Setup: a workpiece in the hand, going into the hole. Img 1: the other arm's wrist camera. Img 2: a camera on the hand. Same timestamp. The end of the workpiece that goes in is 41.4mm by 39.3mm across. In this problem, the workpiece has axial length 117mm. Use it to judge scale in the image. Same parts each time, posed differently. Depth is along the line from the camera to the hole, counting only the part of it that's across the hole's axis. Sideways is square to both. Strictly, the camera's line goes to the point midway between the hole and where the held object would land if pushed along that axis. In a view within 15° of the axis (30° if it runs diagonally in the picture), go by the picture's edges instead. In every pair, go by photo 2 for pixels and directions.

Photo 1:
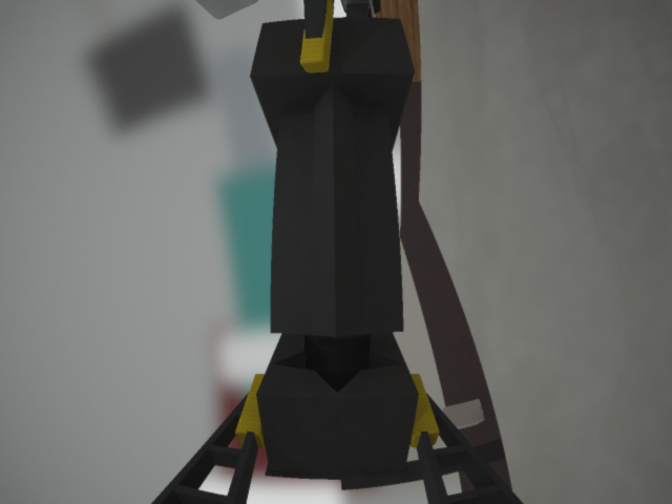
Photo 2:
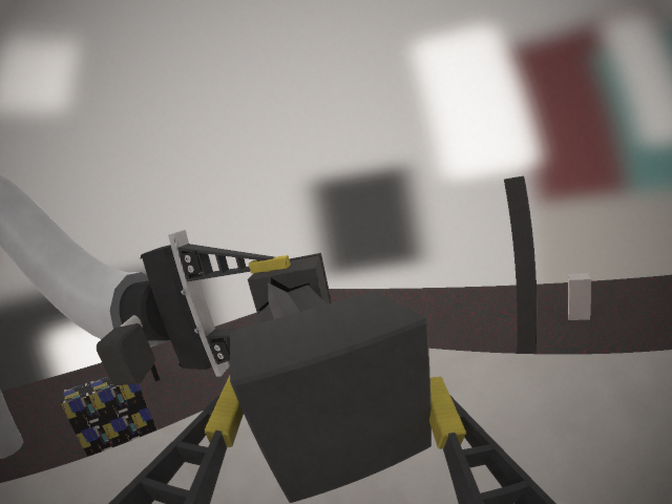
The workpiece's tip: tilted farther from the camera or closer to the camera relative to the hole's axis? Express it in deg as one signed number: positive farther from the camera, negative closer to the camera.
13

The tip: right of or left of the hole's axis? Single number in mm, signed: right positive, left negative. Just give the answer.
-0.1

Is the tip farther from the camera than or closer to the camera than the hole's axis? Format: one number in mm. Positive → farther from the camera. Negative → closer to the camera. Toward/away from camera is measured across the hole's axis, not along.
0.0
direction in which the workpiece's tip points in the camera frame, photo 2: [-0.32, -0.14, 0.94]

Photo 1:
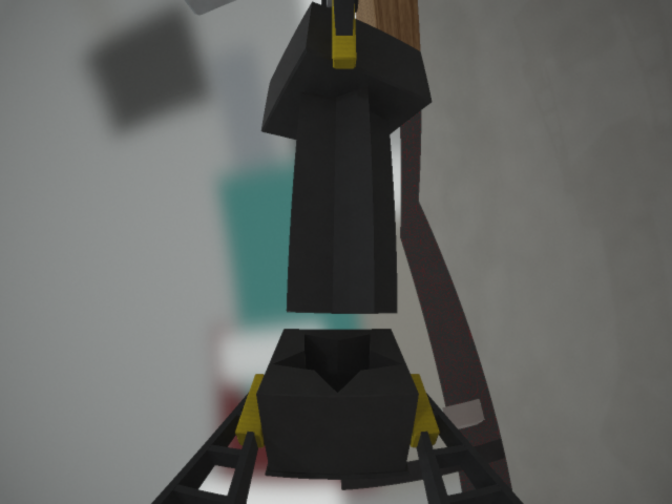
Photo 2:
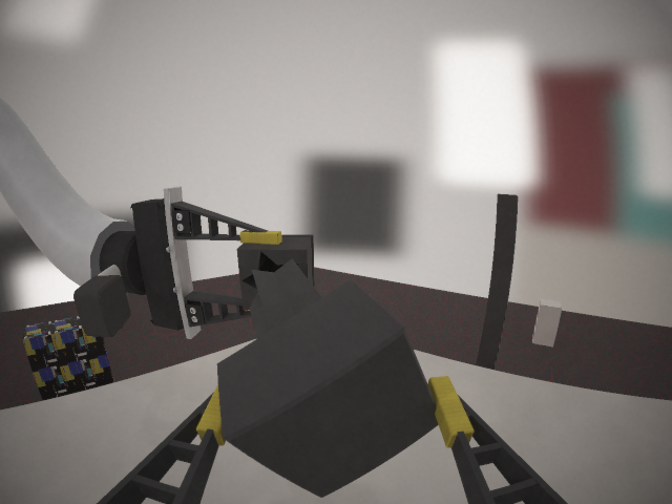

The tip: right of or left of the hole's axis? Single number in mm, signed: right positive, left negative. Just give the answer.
5.5
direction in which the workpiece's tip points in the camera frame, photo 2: [-0.35, -0.30, 0.89]
